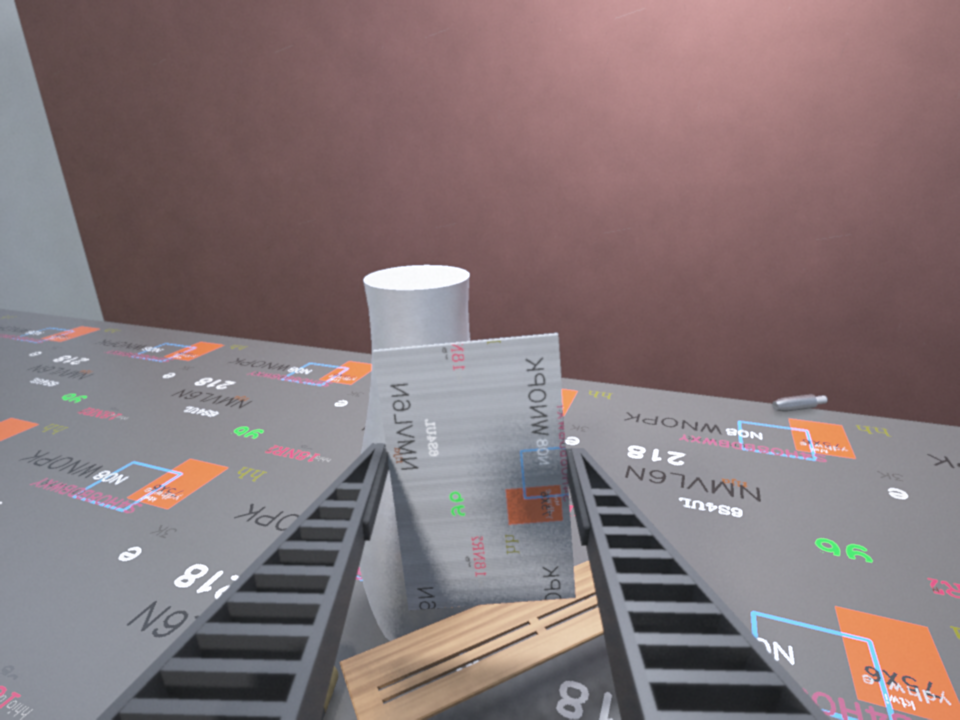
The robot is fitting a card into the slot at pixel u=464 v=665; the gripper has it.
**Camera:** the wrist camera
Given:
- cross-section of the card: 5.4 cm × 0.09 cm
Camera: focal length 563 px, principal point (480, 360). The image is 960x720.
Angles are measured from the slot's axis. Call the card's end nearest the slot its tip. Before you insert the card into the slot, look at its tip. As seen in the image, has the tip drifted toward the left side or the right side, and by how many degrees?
The right side, 3.7 degrees
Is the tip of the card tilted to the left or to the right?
The tip is tilted to the right.
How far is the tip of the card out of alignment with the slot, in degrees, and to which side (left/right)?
3.7 degrees, right
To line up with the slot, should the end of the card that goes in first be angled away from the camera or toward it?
away
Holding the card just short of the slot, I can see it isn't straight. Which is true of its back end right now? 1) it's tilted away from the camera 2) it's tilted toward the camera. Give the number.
1
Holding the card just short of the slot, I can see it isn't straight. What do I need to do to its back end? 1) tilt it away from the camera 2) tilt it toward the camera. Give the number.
2
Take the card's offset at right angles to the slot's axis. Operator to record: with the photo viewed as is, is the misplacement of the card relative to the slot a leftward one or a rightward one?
Rightward
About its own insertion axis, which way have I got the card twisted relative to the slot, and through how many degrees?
Clockwise, through 27.2 degrees.
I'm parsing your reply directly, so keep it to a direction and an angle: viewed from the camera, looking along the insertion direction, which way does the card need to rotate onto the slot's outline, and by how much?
counterclockwise 27.2°
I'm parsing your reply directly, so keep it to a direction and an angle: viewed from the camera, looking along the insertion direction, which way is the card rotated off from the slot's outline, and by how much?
clockwise 27.2°
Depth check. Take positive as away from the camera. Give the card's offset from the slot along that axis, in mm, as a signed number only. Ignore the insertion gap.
+7
